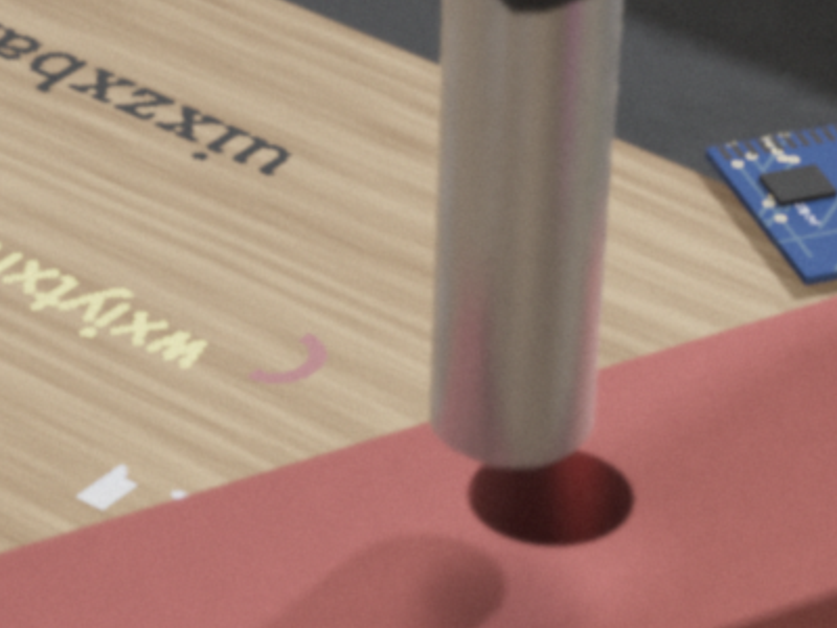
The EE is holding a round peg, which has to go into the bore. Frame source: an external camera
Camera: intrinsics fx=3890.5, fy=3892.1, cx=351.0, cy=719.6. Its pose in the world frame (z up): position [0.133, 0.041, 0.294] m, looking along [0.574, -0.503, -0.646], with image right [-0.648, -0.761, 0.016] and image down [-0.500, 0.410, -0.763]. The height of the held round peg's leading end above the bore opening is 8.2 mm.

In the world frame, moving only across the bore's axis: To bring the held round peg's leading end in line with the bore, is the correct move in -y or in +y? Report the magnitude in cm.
-y, 0.4 cm
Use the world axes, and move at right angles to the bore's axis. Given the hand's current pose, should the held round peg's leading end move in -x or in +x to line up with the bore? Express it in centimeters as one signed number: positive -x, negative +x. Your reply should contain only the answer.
0.0
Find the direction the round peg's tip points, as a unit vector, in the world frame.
[0.00, 0.00, -1.00]
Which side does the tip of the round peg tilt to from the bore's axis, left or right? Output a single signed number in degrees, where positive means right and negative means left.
0
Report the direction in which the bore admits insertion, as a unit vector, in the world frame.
[0.00, 0.00, -1.00]
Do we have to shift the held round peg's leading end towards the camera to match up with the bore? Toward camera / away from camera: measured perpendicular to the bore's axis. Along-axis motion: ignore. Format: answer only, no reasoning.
no
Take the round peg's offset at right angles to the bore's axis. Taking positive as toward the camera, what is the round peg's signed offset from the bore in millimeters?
+3 mm
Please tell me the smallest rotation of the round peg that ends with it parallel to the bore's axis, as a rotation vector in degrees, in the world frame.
[0, 0, 0]
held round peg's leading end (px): x=510, y=429
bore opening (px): x=550, y=495
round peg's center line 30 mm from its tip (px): x=529, y=74
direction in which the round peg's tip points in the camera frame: [-0.02, 0.76, 0.65]
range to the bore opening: 29.5 cm
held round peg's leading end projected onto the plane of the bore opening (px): x=506, y=517
